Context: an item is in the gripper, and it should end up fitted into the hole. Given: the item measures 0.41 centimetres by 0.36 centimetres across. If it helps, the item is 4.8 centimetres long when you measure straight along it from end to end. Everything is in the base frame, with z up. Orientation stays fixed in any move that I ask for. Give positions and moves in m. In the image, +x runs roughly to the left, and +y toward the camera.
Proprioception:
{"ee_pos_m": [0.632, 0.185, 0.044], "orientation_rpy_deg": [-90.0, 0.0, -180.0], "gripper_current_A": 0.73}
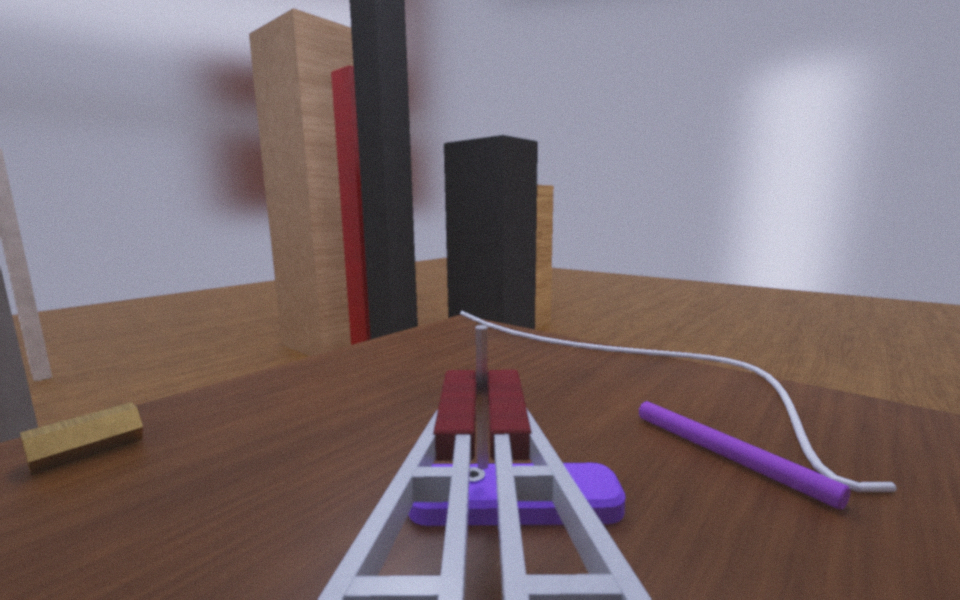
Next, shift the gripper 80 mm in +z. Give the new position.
[0.632, 0.185, 0.124]
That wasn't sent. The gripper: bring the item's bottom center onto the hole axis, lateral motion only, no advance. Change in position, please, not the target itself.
[0.003, -0.006, 0.000]
